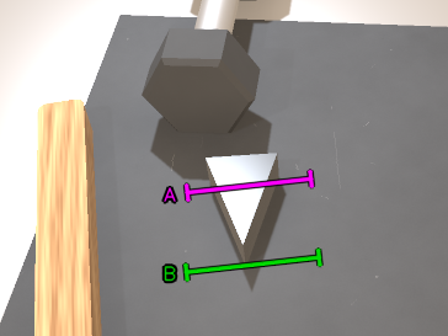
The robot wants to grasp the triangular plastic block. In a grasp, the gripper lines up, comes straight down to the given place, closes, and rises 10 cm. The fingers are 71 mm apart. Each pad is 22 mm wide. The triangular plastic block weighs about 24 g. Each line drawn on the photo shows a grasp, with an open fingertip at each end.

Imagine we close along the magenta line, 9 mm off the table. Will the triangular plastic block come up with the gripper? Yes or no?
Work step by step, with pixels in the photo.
Open fingertips: (187, 192) and (310, 178)
Way in: clear.
The fingers overlap it by 11 mm from their tips.
Width at the pads: 39 mm
Once gripped, the pads press on it about 20° from head-on.
Weight: about 24 g
Center of mass: (243, 195), 8 mm horizontally from the middle of where it's gripped
The pads can hold that.
Answer: Yes
